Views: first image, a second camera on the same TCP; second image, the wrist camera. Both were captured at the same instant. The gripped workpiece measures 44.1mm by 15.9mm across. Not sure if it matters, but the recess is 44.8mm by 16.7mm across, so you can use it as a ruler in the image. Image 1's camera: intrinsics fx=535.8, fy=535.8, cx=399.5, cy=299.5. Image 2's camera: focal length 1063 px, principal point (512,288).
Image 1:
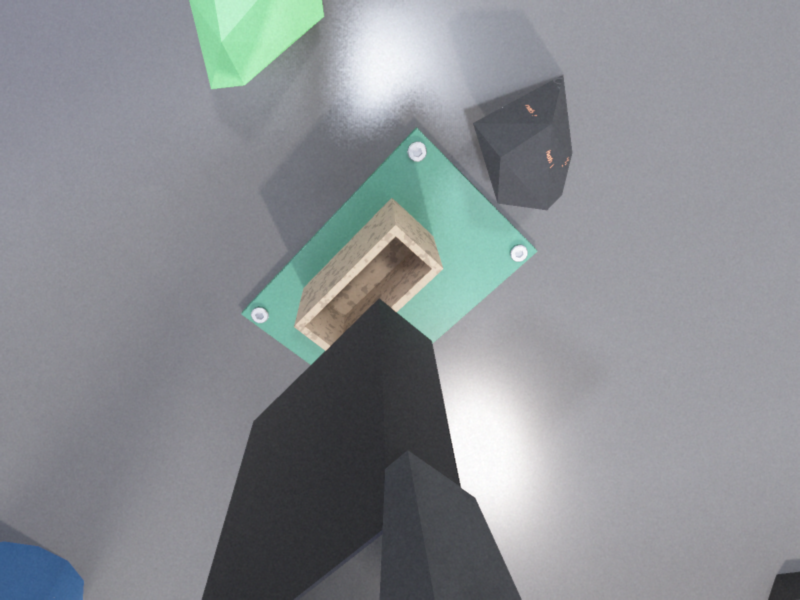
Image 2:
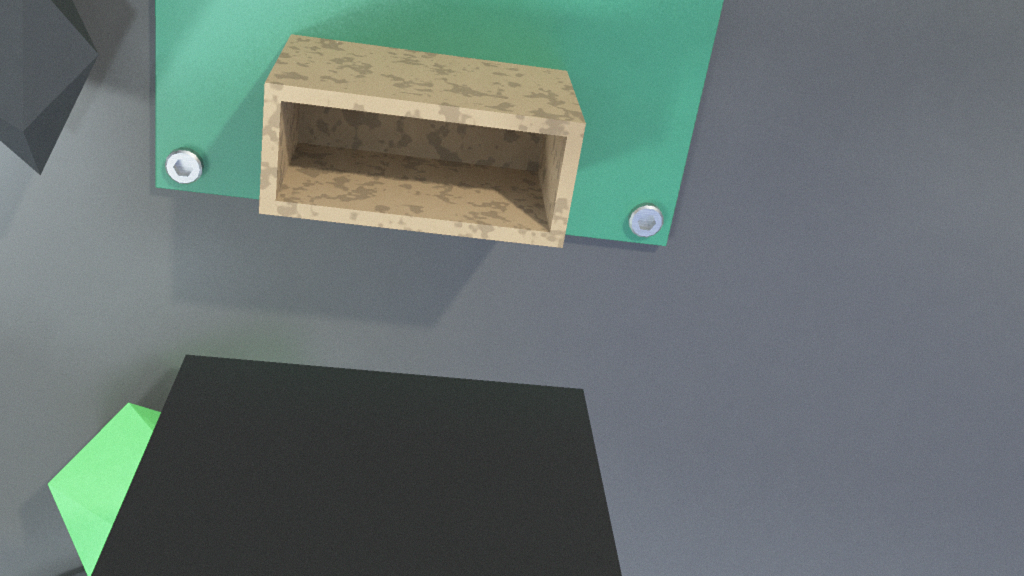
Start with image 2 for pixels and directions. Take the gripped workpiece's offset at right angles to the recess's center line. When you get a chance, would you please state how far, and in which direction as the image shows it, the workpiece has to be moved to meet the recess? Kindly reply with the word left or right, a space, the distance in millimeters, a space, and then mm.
right 2.1 mm
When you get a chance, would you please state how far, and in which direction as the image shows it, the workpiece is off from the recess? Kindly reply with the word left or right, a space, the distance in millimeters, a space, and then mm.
left 2.1 mm
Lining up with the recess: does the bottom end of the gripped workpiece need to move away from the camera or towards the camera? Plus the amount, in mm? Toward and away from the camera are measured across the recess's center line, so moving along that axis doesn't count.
Towards, 10.0 mm
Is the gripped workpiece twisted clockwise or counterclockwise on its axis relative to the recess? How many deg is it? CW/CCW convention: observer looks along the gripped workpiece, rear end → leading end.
Counterclockwise, 0.8 degrees
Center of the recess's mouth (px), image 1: (367,298)
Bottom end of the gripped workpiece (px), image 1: (339,381)
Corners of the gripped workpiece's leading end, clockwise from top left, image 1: (253,420), (379,297), (431,340), (306,453)
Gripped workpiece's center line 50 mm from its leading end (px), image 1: (323,582)
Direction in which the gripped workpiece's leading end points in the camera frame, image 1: [-0.05, -0.46, 0.89]
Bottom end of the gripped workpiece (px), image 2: (382,429)
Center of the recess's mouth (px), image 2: (420,169)
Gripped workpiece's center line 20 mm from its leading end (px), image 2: (371,546)
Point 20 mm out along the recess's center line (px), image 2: (417,218)
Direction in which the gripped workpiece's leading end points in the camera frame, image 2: [-0.05, -0.46, 0.89]
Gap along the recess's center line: 58.3 mm
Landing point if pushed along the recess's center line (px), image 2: (402,224)
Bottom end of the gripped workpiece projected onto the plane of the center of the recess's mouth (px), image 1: (348,276)
